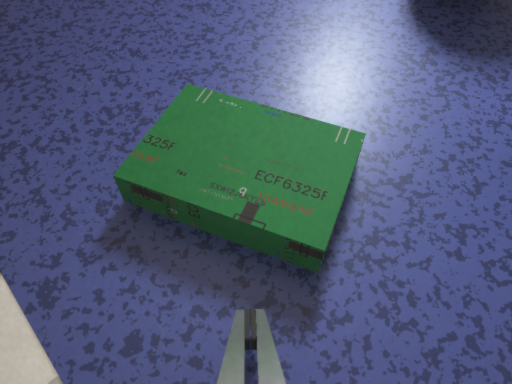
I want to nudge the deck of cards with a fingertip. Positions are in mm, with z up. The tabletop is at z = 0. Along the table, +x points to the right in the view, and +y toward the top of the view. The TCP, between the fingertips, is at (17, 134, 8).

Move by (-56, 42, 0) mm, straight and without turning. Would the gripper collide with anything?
No.
